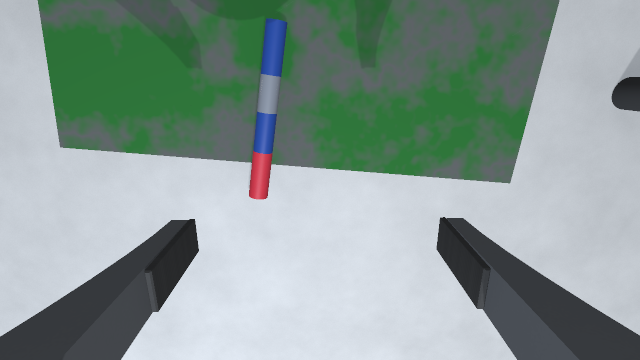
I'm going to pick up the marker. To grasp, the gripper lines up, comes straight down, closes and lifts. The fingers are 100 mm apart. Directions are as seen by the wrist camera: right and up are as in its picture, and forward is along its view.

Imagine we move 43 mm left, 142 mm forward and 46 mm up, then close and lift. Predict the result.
It's held firmly, and lifts cleanly.

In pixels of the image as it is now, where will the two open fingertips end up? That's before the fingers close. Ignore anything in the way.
[208, 151] and [327, 151]

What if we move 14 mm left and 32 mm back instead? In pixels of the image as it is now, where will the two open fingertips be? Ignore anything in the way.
[115, 251] and [428, 249]

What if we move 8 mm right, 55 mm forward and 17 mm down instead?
[246, 248] and [418, 247]

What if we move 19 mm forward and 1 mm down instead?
[212, 231] and [423, 229]

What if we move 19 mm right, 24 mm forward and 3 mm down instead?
[253, 233] and [458, 231]

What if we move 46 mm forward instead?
[227, 221] and [408, 220]

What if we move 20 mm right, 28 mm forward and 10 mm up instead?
[257, 204] and [457, 203]

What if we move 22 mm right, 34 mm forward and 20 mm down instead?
[263, 262] and [456, 261]

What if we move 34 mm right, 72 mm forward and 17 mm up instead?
[293, 189] and [451, 188]
